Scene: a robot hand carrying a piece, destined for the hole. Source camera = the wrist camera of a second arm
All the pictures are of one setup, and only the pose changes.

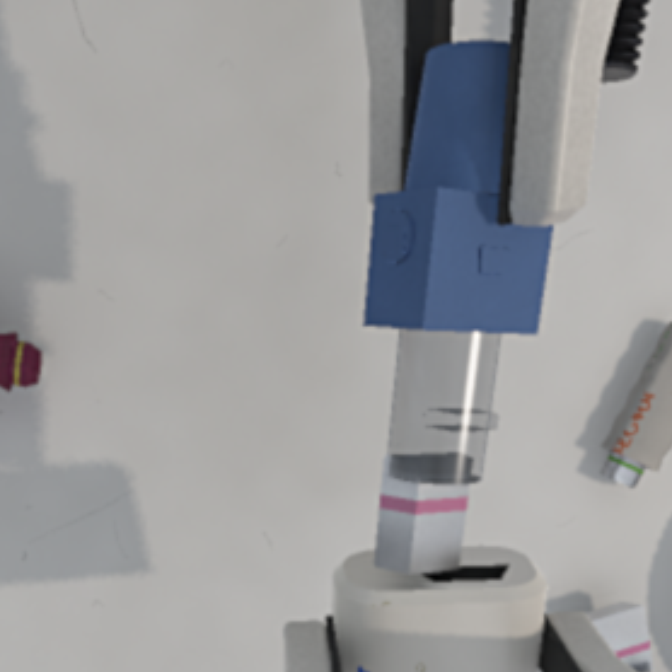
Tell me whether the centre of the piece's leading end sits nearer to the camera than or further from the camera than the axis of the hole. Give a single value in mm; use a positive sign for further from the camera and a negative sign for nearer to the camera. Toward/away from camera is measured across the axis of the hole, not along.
-1.4
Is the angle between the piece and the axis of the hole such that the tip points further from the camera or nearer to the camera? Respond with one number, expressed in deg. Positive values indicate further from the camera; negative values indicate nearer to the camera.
-8
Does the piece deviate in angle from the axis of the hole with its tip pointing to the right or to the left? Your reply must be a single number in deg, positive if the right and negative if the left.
-4
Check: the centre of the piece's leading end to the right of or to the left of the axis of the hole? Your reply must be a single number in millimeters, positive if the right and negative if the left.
-6.6
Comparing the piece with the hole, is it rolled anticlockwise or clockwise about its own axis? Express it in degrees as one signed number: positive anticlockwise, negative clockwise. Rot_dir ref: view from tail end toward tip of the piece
+31
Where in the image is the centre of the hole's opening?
(464, 573)
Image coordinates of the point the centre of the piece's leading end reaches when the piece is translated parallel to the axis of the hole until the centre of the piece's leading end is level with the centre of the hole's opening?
(422, 575)
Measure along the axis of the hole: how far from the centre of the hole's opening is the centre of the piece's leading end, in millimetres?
1.4 mm

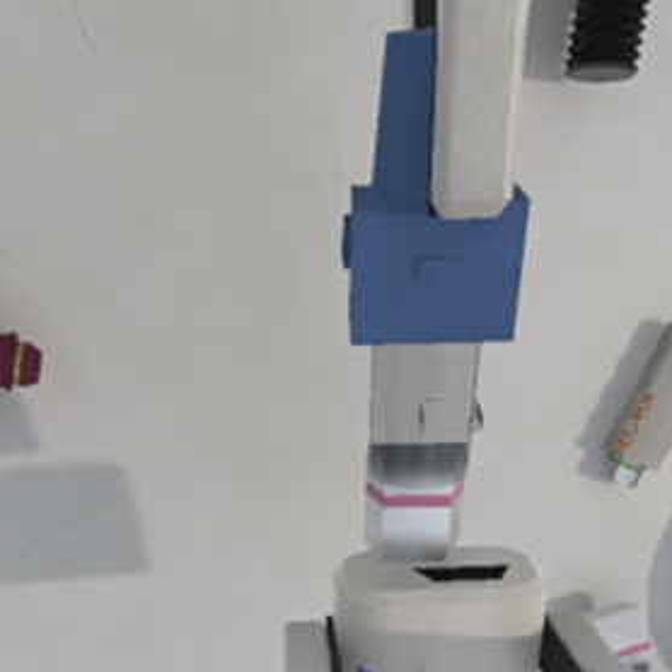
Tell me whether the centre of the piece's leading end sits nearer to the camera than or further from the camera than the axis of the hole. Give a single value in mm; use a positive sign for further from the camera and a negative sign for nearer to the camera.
+1.8
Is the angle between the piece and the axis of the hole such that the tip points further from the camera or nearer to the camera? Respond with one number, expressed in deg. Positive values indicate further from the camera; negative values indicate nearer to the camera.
+8
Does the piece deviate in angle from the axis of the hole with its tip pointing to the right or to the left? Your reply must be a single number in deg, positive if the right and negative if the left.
-1
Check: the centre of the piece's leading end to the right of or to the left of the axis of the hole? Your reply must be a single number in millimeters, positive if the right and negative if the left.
-8.4
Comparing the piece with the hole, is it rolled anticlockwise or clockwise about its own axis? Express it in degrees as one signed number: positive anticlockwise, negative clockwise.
-3
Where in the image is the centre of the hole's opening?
(464, 573)
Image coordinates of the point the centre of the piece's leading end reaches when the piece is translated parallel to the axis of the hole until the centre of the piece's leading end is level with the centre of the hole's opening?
(411, 567)
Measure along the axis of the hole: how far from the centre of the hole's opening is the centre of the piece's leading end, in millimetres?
2.7 mm

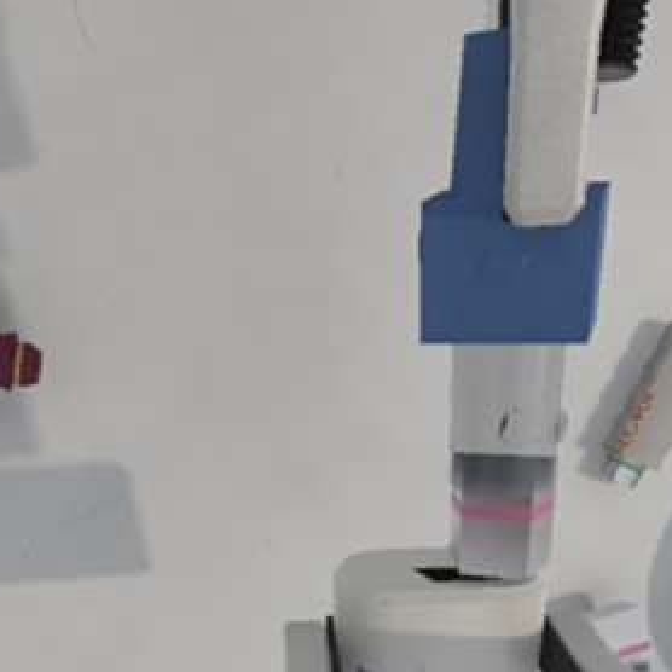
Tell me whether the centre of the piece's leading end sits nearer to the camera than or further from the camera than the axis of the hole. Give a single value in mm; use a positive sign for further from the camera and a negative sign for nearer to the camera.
-2.1
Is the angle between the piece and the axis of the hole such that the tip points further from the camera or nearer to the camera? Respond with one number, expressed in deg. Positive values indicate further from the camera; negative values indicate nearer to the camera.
+3
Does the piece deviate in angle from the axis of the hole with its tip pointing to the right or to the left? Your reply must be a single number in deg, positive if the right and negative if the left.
+2
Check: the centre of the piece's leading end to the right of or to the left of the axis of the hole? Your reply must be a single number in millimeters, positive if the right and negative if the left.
+4.8
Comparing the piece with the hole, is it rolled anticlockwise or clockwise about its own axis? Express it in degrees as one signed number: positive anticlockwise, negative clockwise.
-21
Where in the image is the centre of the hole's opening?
(464, 573)
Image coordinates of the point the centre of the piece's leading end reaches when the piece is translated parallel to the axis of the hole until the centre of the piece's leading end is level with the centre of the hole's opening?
(494, 580)
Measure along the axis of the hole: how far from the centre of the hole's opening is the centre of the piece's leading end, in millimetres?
1.9 mm

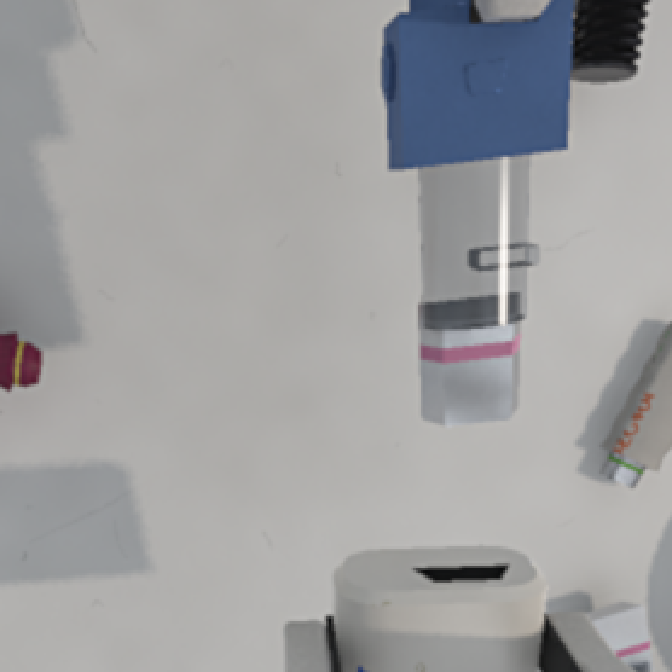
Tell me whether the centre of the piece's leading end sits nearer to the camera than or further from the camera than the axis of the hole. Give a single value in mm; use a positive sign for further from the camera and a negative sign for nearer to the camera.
+7.7
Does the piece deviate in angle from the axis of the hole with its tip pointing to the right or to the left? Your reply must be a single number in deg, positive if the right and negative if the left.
+4
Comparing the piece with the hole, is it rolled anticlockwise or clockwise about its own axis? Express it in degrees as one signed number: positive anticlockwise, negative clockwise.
+2
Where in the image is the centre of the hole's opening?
(464, 573)
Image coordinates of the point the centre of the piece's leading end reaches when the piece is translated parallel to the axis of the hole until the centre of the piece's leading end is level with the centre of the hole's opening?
(464, 555)
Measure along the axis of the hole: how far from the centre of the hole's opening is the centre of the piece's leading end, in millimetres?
23.0 mm

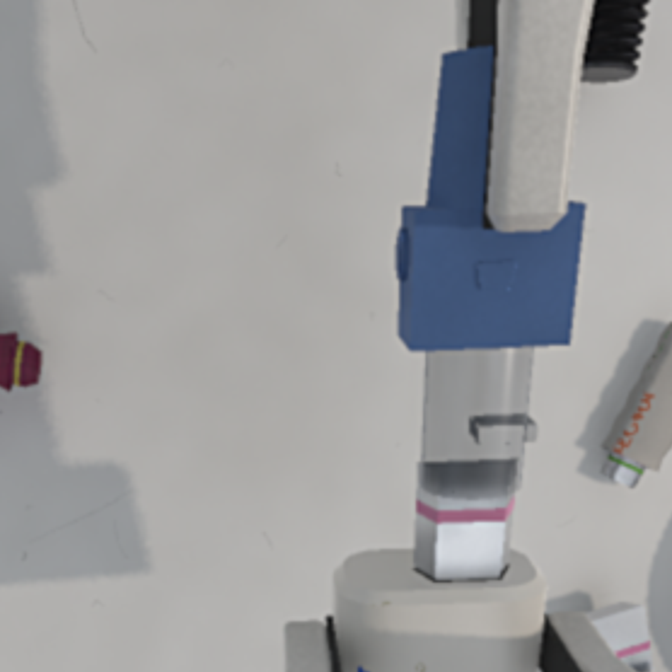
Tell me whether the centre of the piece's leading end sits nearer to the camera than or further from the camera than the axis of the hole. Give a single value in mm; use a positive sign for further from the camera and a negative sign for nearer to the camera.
0.0
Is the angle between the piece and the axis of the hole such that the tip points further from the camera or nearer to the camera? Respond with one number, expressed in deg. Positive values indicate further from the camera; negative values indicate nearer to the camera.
0
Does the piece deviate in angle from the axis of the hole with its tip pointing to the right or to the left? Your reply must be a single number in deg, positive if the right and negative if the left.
0
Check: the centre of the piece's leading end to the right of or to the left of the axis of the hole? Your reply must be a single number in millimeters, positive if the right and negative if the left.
0.0
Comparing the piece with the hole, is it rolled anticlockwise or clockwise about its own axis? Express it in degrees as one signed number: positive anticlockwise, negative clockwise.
0
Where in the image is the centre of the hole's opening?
(464, 573)
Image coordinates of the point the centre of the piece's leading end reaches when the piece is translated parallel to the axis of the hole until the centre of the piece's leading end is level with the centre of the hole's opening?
(464, 573)
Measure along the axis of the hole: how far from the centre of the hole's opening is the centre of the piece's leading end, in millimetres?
0.1 mm

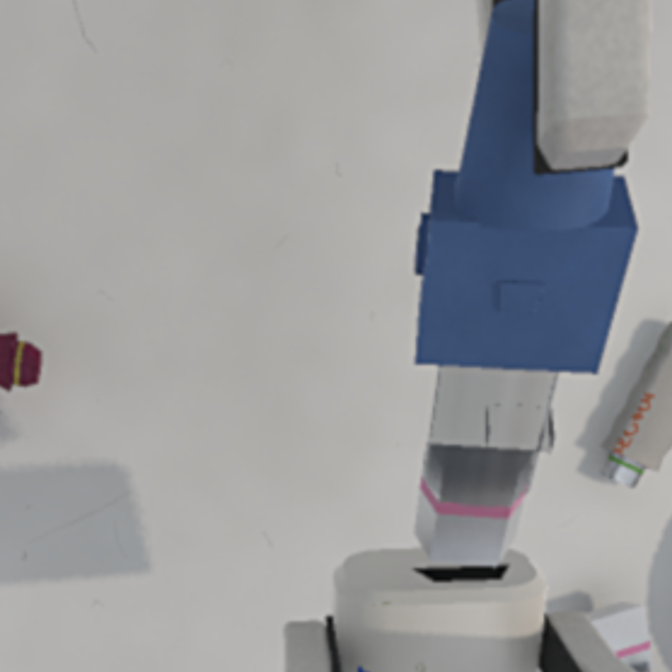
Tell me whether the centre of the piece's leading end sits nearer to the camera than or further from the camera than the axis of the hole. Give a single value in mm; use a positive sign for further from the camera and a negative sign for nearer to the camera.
-4.0
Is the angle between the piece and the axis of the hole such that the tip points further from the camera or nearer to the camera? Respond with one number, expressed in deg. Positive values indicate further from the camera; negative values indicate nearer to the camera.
+20
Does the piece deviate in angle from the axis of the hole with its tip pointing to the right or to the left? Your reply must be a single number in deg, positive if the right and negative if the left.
-5
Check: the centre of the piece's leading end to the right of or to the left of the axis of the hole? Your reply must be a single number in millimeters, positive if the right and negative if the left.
-0.3
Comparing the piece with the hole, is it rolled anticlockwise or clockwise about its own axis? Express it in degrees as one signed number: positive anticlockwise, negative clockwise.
-9
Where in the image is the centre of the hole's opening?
(464, 573)
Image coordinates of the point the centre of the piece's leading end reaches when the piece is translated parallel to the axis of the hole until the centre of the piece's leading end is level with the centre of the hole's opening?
(461, 583)
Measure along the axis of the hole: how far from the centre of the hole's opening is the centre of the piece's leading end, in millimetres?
5.3 mm

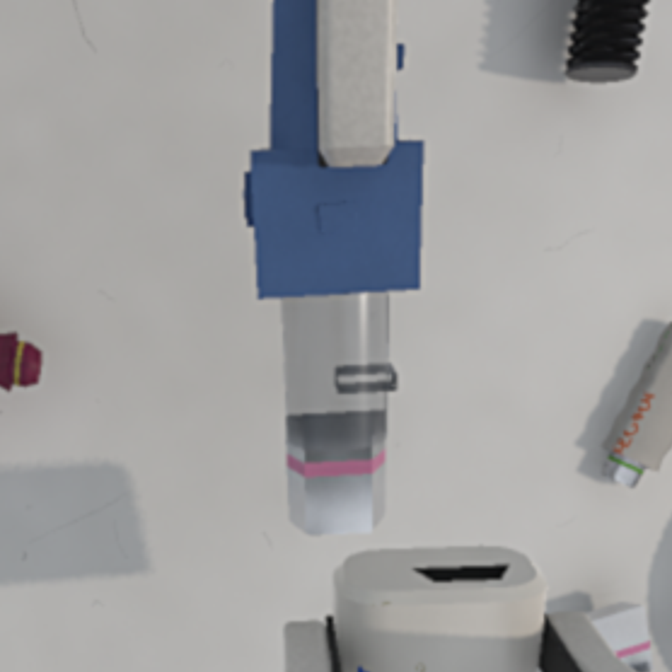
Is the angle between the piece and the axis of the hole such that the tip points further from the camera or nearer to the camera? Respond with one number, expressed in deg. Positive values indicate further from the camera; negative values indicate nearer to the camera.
+1
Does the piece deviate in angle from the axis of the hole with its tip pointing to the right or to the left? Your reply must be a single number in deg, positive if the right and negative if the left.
+1
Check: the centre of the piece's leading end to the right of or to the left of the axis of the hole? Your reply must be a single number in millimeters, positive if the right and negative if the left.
-20.2
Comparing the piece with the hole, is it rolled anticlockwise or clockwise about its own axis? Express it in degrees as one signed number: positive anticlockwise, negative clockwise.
0
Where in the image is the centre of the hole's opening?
(464, 573)
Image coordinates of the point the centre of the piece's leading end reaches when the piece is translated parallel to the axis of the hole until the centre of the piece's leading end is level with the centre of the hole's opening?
(338, 574)
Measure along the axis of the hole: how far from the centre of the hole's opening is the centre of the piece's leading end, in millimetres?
8.1 mm

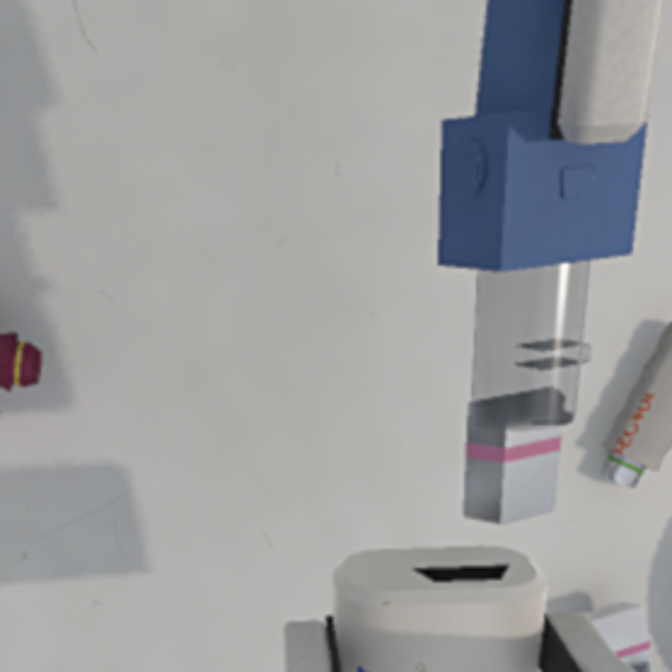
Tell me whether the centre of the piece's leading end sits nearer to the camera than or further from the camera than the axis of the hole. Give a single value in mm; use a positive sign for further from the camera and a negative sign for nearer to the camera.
-0.4
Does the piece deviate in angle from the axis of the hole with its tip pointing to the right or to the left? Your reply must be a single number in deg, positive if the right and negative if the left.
+1
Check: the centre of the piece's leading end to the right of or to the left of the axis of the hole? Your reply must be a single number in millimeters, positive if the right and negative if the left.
+7.1
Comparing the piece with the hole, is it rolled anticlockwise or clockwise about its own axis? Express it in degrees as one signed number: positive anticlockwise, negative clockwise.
+26
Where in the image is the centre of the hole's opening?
(464, 573)
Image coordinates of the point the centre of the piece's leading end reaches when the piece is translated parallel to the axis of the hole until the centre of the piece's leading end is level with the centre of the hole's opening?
(509, 577)
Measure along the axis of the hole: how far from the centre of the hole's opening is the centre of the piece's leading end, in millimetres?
10.7 mm
